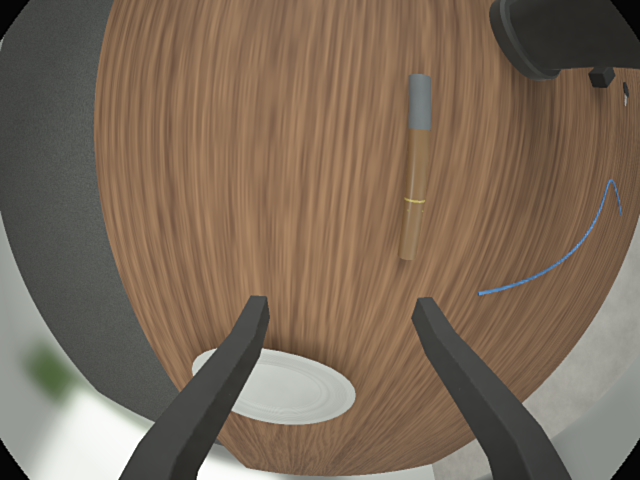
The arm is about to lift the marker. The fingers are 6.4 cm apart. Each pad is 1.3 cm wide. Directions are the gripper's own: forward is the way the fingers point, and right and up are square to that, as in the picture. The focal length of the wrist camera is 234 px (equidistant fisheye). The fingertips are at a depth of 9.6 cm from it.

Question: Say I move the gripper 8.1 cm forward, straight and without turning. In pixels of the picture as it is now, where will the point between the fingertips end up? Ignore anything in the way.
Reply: (335, 234)

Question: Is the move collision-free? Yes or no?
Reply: Yes

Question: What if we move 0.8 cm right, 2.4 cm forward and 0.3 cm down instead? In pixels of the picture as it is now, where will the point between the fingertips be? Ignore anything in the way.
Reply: (354, 284)

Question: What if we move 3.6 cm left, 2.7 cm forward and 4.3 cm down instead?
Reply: (278, 329)

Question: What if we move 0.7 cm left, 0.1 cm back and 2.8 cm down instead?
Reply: (324, 352)

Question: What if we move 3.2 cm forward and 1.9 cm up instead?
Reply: (341, 238)

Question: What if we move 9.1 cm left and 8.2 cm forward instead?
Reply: (218, 231)

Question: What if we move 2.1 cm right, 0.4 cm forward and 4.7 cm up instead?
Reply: (408, 201)

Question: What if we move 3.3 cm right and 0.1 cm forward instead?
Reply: (416, 307)
